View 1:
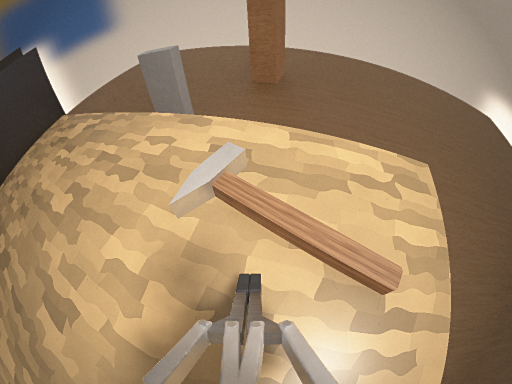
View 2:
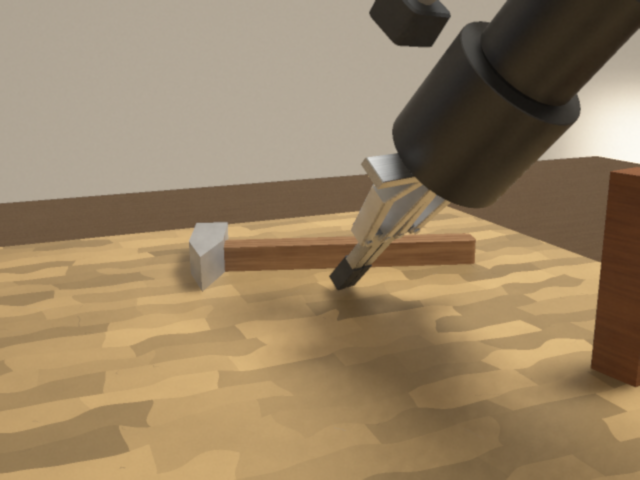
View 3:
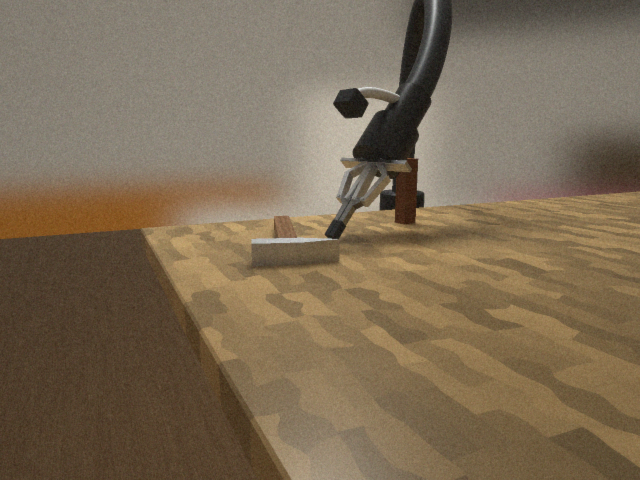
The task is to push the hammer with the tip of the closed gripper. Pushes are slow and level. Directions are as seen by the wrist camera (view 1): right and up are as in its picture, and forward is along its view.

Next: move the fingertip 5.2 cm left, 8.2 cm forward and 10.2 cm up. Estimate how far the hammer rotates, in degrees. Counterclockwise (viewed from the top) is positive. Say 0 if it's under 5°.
-31

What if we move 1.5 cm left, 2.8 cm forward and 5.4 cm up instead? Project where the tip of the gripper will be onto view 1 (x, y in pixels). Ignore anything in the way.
(233, 207)

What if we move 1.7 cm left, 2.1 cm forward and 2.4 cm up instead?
(230, 244)

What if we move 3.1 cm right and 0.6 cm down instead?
(291, 286)

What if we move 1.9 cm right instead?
(275, 280)

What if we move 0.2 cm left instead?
(247, 280)

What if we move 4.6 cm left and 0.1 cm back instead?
(191, 277)
